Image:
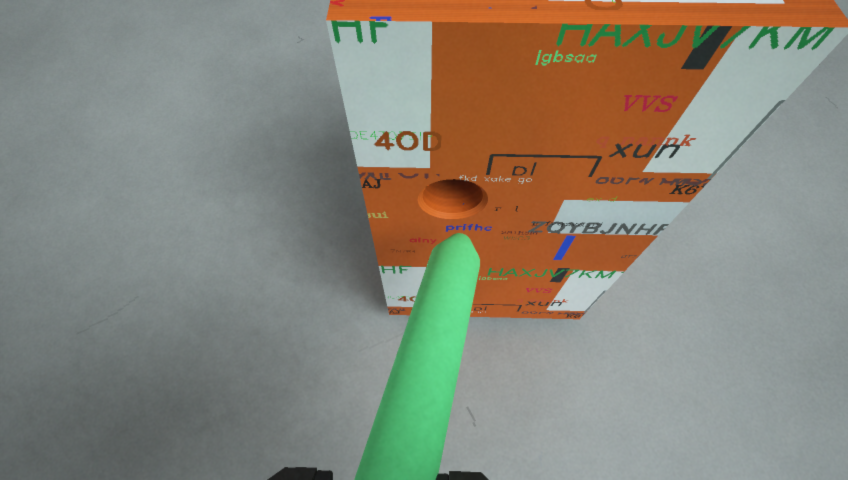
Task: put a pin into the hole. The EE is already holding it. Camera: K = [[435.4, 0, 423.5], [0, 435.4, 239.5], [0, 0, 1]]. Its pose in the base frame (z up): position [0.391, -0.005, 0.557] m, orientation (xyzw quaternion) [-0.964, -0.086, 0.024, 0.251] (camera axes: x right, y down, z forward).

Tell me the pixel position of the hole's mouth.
[452, 200]

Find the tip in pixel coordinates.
[460, 241]

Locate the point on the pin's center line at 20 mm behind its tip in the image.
[431, 346]

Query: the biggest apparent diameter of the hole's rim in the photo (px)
61

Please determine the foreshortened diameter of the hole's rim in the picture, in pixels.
34

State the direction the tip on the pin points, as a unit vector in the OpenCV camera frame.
[0.23, -0.62, 0.75]

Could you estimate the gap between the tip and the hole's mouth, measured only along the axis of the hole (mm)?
8

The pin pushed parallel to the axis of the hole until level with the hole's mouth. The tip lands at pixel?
[459, 200]

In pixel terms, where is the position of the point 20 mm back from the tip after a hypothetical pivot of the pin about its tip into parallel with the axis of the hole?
[462, 376]

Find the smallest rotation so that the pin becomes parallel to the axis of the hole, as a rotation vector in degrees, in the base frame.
[21, 3, 12]

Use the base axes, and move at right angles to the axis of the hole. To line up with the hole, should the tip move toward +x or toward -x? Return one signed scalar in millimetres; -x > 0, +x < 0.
1

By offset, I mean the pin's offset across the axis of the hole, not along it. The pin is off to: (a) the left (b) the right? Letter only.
b

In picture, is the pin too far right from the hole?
Yes

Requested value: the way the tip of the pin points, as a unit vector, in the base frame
[0.06, 0.93, -0.36]

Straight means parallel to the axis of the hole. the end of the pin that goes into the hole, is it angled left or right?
right

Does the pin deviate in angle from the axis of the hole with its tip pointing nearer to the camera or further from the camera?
further

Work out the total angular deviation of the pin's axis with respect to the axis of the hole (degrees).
24
